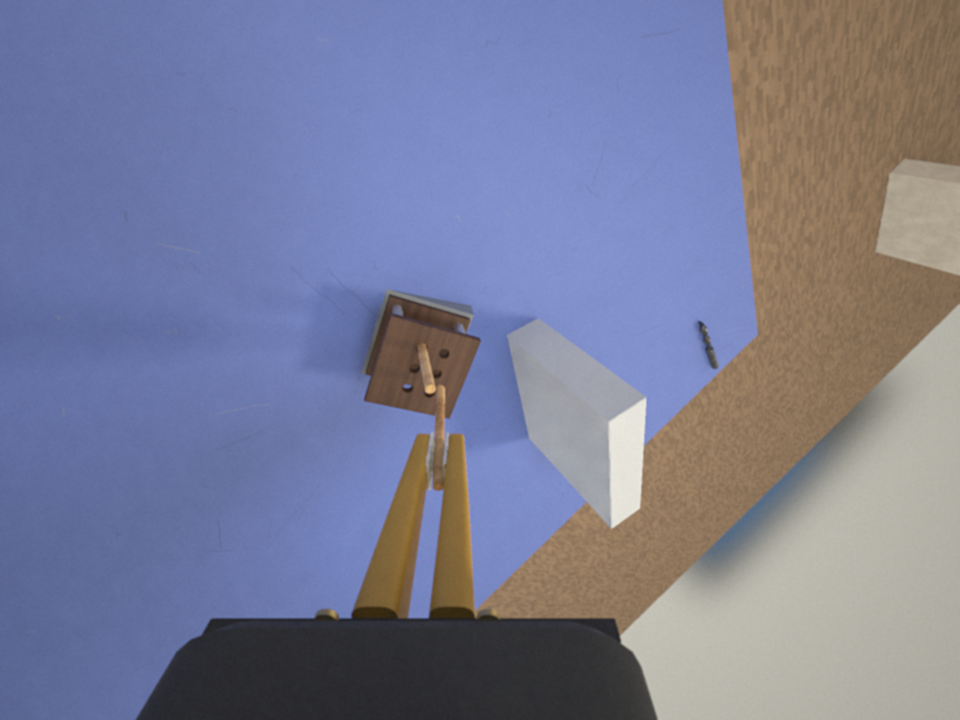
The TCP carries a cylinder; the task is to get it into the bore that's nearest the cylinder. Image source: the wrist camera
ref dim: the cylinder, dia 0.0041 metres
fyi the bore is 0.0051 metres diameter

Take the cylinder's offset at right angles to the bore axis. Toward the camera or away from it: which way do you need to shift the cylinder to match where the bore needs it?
Toward
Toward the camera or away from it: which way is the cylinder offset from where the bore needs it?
Away
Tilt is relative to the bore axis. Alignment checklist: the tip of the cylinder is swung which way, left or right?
right
